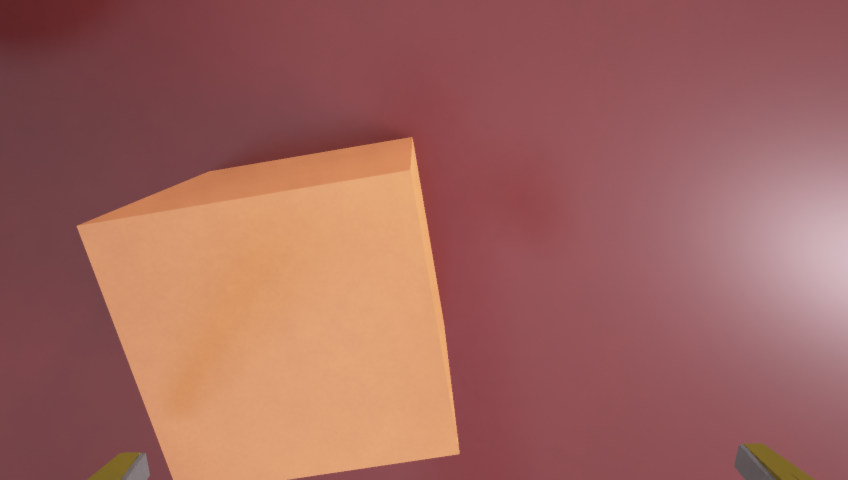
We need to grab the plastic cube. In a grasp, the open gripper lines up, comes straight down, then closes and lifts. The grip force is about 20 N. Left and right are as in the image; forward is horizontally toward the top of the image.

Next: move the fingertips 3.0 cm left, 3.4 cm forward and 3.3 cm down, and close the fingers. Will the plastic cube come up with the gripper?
Yes.

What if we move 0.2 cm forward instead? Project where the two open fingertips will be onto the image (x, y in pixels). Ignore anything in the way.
[146, 452] and [738, 443]
